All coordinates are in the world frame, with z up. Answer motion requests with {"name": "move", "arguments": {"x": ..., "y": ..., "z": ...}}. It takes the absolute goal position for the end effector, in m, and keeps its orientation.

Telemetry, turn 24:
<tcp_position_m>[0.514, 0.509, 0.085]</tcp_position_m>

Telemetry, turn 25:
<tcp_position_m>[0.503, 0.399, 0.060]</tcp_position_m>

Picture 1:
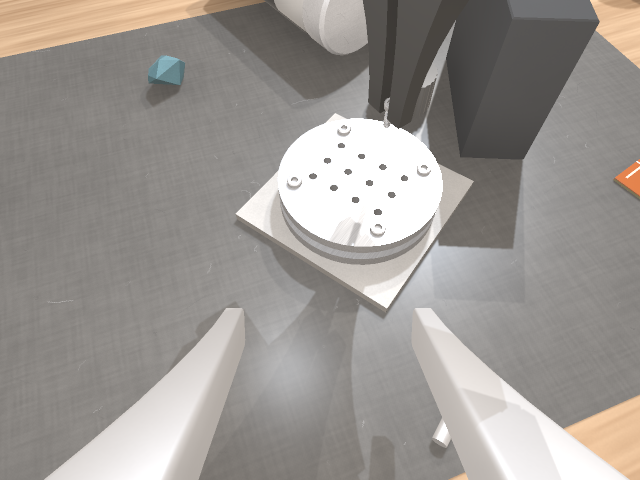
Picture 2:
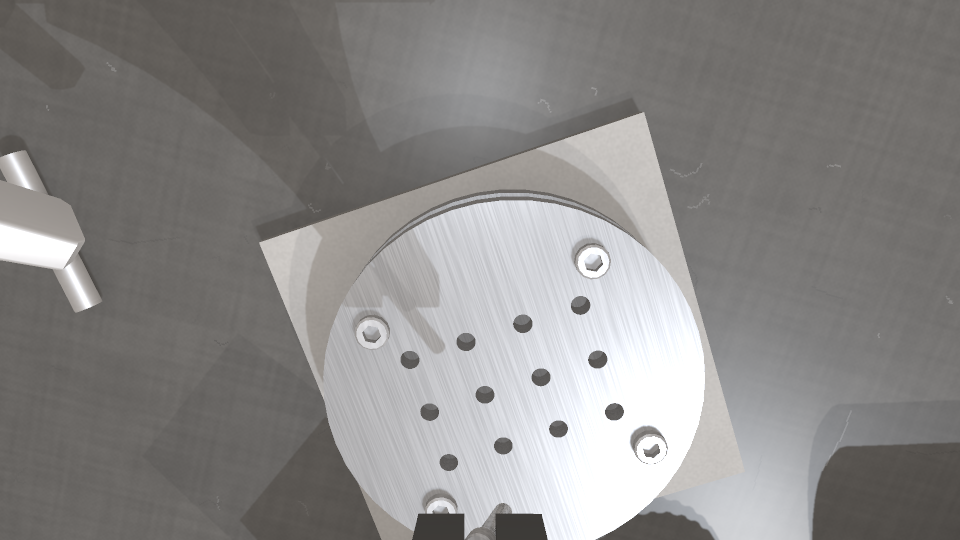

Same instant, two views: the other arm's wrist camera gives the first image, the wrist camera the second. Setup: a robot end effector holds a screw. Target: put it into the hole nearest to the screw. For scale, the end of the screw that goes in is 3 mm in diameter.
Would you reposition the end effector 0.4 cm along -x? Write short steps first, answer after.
Now at [0.503, 0.399, 0.060]
Move by [-0.004, 0.000, 0.000]
x: 0.503 - 0.004 = 0.499
y: 0.399 + 0.000 = 0.399
z: 0.060 + 0.000 = 0.060
=> {"name": "move", "arguments": {"x": 0.499, "y": 0.399, "z": 0.060}}
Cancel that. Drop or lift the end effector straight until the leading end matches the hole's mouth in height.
{"name": "move", "arguments": {"x": 0.503, "y": 0.399, "z": 0.031}}
